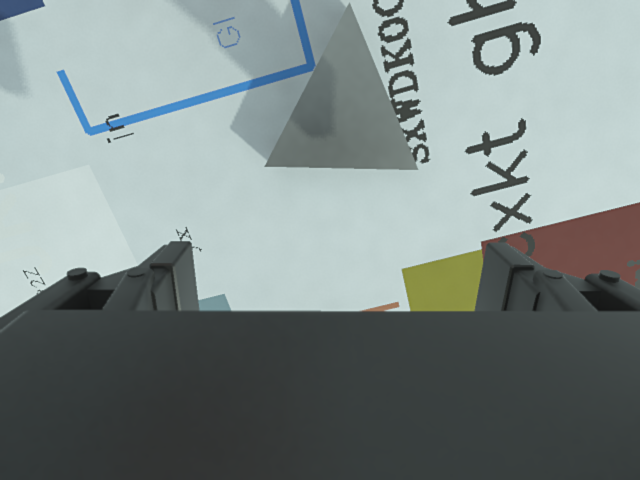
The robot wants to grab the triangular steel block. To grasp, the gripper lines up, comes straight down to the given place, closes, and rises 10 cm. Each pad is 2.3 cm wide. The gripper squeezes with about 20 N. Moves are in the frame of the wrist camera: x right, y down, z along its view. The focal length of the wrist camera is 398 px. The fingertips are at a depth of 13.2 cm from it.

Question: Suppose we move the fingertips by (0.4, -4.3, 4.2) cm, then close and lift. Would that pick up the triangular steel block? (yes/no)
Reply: yes

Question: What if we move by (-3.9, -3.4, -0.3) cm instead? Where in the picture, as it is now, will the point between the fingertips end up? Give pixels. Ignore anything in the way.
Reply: (219, 174)

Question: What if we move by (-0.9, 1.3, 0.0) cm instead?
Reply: (311, 316)

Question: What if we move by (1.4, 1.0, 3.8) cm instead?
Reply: (367, 291)
